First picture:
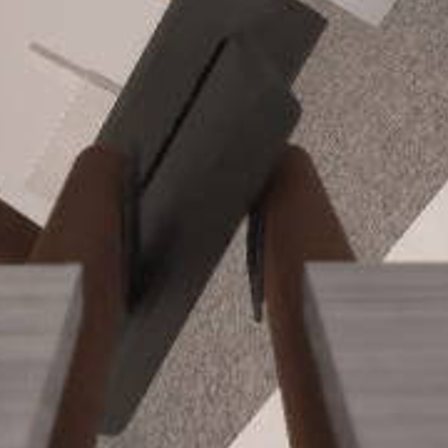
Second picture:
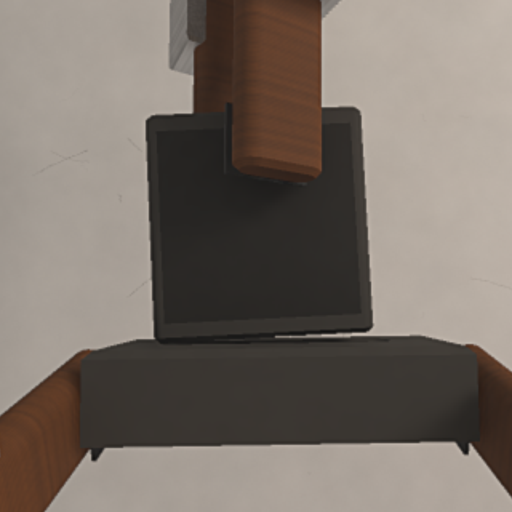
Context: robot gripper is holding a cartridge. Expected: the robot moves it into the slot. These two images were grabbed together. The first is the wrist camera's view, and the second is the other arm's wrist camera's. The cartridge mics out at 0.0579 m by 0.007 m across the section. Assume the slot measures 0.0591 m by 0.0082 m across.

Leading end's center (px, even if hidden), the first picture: [188, 141]
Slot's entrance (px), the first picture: [181, 150]
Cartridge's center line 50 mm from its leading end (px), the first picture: [189, 239]
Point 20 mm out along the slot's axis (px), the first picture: [180, 185]
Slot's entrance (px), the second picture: [275, 341]
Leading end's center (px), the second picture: [264, 337]
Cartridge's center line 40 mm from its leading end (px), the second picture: [257, 187]
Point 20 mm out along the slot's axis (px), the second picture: [274, 266]
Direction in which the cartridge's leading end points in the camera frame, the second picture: [0.05, 1.00, -0.03]
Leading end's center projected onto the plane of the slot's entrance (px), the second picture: [264, 341]
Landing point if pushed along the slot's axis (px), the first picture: [188, 140]

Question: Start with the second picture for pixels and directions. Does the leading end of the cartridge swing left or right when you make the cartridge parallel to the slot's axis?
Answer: Left

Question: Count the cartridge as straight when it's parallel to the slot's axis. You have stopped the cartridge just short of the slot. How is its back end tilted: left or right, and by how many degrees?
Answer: Left, 2°

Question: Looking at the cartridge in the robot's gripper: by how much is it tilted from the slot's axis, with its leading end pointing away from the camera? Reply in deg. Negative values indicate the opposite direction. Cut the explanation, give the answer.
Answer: 1

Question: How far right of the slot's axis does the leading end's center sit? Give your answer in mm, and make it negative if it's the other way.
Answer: -3

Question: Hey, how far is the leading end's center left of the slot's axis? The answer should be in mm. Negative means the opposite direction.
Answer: 3

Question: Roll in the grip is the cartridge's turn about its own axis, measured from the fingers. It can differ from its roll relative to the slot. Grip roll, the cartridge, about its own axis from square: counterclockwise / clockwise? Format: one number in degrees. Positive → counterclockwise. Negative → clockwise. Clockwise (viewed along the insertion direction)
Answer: -28

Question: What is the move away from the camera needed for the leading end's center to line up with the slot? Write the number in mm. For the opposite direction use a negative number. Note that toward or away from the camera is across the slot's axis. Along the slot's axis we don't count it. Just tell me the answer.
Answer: 0

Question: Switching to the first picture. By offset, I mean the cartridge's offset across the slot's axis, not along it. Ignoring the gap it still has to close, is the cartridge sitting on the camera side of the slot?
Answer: Yes

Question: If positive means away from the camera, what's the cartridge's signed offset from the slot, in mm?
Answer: -3 mm
